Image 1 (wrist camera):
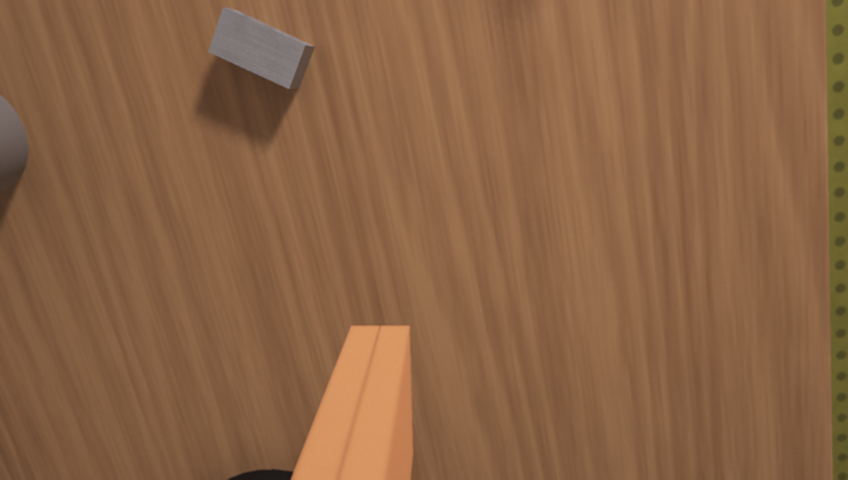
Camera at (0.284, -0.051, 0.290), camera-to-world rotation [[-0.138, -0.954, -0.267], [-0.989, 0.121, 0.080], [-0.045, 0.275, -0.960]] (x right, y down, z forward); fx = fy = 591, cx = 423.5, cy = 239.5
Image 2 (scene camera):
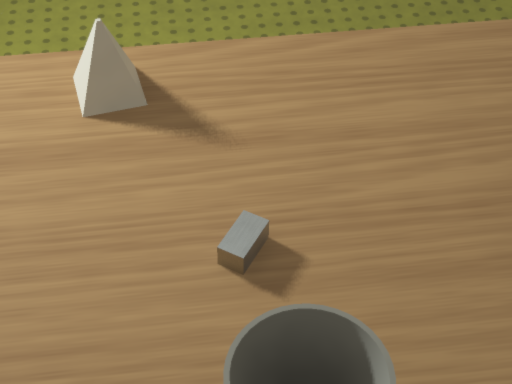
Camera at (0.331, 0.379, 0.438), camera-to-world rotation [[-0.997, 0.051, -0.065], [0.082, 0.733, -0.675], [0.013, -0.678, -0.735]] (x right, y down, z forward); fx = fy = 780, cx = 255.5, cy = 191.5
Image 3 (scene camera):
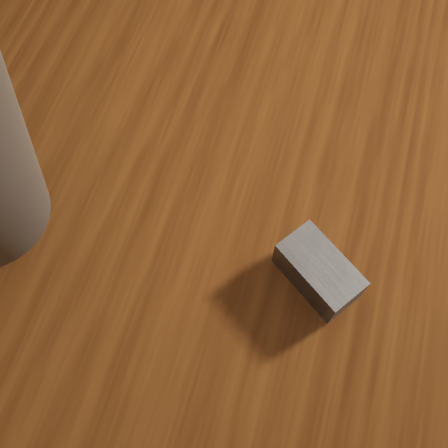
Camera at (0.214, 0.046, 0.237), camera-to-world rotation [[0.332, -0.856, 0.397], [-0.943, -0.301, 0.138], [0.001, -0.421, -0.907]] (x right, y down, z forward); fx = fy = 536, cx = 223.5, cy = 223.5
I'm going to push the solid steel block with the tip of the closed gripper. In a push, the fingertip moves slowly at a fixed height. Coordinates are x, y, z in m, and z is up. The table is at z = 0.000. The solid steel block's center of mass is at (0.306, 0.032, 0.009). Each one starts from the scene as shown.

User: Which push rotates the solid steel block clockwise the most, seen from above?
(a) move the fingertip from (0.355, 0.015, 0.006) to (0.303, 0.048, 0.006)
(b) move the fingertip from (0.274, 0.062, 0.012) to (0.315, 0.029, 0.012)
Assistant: (b)

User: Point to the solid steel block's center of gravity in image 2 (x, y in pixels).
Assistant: (243, 242)

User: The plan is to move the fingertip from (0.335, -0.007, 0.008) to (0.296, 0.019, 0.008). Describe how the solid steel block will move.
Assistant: It slides, and turns clockwise by about 45° (seen from above).

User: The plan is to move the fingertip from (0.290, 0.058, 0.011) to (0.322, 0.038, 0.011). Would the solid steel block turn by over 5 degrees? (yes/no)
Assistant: yes

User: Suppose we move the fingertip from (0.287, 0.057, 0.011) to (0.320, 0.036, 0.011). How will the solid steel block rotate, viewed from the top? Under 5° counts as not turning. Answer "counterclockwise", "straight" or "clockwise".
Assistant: clockwise
